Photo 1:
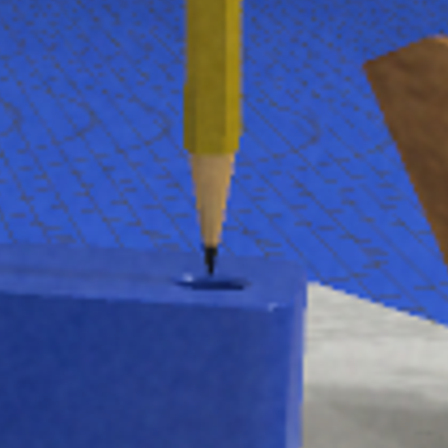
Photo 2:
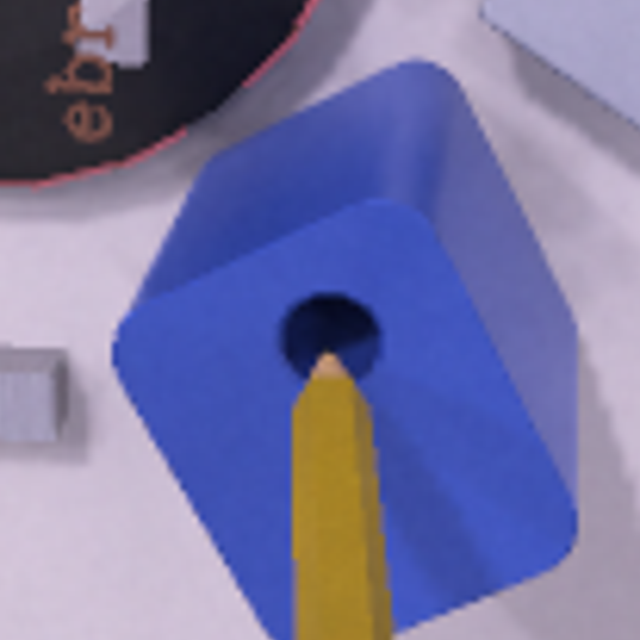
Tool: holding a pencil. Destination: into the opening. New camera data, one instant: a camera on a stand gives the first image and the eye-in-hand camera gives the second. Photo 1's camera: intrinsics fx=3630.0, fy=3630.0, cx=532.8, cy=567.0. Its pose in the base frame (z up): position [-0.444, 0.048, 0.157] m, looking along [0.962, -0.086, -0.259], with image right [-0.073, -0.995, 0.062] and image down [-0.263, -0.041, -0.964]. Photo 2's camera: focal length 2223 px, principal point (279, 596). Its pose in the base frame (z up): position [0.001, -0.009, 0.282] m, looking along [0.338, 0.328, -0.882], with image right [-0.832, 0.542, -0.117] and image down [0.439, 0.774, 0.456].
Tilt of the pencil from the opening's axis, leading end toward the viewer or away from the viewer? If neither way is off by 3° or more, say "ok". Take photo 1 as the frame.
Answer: Away
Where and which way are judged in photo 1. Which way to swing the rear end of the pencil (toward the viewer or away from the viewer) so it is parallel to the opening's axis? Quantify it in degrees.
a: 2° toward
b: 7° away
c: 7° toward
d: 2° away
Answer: b
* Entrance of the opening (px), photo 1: (210, 282)
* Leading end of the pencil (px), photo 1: (210, 273)
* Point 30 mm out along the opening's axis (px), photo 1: (219, 71)
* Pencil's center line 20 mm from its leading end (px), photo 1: (212, 137)
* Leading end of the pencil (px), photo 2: (327, 350)
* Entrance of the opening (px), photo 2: (330, 343)
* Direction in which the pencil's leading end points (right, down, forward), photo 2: [0.00, -0.42, 0.91]
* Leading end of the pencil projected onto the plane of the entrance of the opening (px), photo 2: (328, 346)
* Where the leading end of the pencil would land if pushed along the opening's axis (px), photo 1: (209, 282)
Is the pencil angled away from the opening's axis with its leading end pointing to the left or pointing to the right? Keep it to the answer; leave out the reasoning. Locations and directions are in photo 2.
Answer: Left
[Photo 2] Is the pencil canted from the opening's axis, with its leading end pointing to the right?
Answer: No
